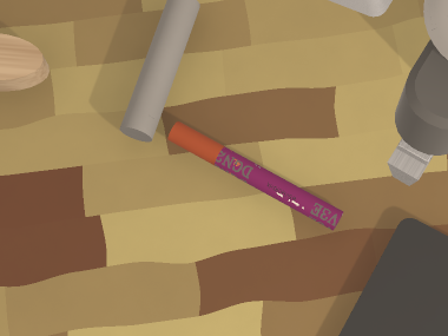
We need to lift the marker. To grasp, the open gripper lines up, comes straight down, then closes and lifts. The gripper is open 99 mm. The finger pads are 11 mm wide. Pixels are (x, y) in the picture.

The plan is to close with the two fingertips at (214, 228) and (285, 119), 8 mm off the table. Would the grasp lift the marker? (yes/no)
yes
